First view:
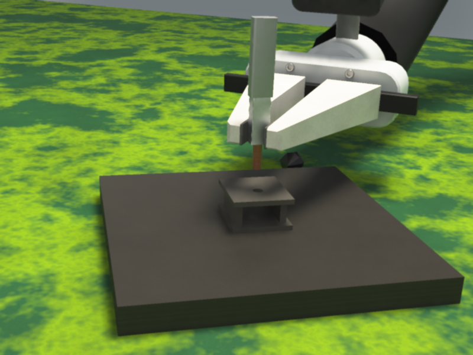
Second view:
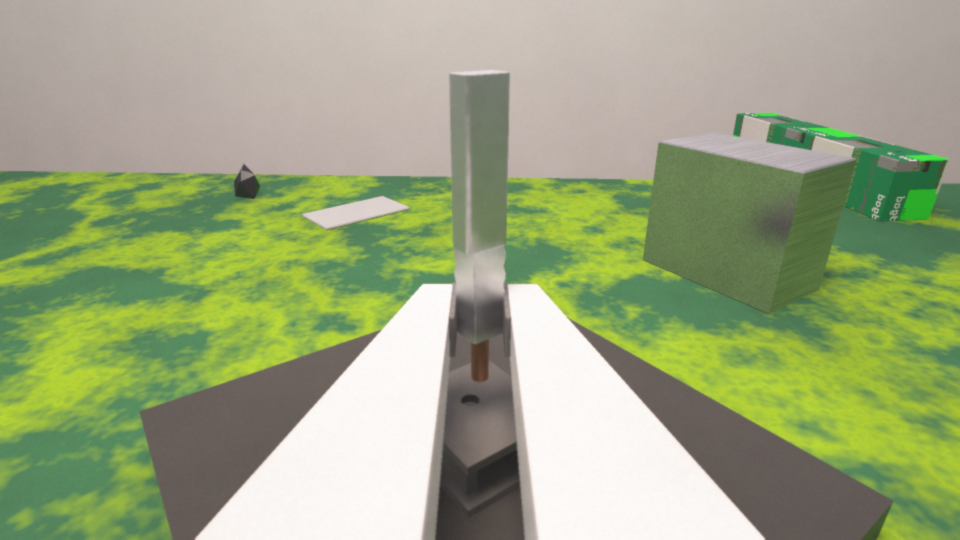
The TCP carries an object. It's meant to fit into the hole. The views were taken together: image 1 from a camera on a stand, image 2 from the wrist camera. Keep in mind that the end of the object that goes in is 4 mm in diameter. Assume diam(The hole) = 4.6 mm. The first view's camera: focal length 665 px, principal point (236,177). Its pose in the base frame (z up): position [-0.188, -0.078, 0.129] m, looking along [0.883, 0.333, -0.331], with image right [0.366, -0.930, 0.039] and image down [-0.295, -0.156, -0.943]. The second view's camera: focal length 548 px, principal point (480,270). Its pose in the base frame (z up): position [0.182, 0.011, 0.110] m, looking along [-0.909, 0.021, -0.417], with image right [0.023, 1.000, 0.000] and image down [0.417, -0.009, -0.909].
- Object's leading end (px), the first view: (256,168)
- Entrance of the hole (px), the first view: (257,190)
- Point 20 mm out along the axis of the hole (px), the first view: (260,147)
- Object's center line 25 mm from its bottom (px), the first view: (259,113)
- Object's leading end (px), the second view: (479,377)
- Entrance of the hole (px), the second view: (470,400)
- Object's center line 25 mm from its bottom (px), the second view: (479,278)
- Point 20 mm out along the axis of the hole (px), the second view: (469,328)
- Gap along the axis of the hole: 9.0 mm
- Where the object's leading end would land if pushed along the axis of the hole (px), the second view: (479,408)
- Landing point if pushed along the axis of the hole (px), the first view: (255,187)

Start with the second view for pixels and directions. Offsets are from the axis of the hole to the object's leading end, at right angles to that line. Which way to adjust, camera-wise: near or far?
Far.

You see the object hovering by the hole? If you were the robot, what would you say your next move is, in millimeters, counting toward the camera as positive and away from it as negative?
-3.1 mm
